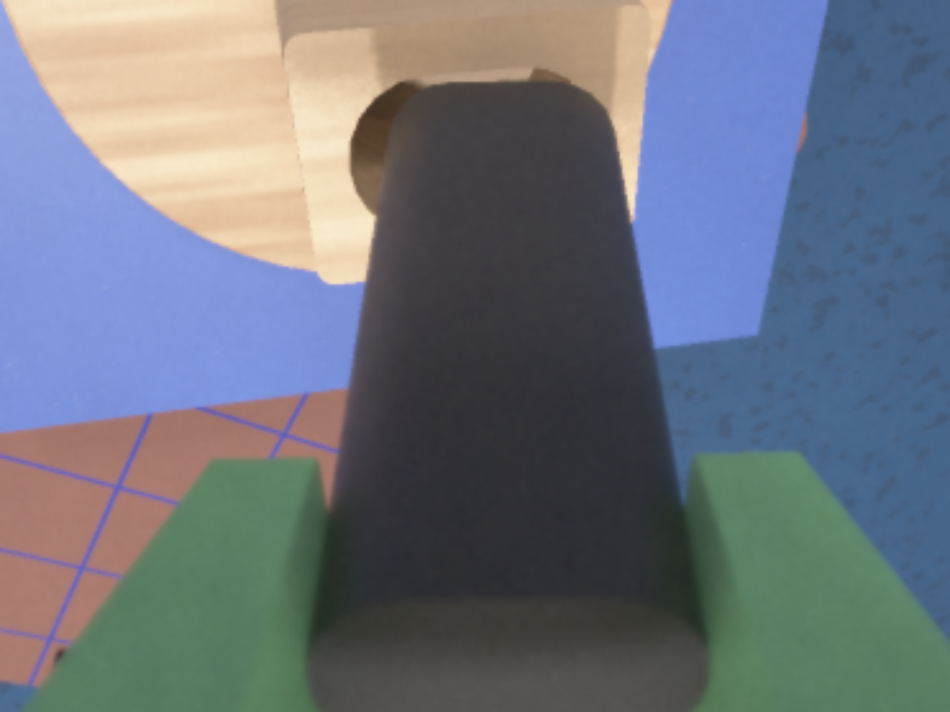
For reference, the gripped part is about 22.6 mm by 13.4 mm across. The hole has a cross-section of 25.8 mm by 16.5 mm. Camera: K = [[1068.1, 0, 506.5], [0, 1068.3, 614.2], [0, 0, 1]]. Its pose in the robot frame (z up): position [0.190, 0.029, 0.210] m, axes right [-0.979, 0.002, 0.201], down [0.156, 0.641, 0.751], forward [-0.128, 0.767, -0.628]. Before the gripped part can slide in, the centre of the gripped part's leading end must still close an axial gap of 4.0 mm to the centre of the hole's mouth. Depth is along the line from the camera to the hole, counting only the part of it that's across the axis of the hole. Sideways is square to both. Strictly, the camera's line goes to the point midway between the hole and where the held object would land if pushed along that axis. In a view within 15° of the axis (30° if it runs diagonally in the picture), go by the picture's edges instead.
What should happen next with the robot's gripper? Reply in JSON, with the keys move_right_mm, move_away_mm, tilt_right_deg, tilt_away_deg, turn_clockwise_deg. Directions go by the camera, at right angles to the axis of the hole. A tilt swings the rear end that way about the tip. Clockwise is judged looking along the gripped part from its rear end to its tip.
{"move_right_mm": -2.6, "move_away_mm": 1.3, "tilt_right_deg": 9, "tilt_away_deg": 7, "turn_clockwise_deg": 0}
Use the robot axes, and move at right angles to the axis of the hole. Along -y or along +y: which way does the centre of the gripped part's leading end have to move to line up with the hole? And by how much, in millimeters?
+y, 2.1 mm
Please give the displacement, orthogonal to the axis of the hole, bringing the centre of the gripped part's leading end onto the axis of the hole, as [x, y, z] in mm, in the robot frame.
[2.0, 2.1, 0.0]
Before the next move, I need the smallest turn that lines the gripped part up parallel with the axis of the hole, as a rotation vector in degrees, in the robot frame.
[-3, -11, 0]
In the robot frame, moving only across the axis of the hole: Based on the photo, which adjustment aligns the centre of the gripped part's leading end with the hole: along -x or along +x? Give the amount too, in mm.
+x, 2.0 mm
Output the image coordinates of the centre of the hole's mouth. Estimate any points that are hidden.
[474, 154]
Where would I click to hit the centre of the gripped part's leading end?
[502, 152]
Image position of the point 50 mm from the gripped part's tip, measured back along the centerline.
[505, 479]
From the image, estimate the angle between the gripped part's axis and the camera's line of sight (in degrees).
24 degrees
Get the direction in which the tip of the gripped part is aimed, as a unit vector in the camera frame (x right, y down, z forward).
[-0.01, -0.73, 0.68]
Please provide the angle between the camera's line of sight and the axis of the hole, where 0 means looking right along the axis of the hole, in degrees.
28 degrees
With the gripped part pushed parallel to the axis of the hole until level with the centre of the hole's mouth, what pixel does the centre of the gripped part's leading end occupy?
[494, 132]
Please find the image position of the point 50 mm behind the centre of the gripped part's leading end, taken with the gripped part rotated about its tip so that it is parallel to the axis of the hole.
[645, 497]
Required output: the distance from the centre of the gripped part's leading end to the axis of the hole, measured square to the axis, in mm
2.9 mm
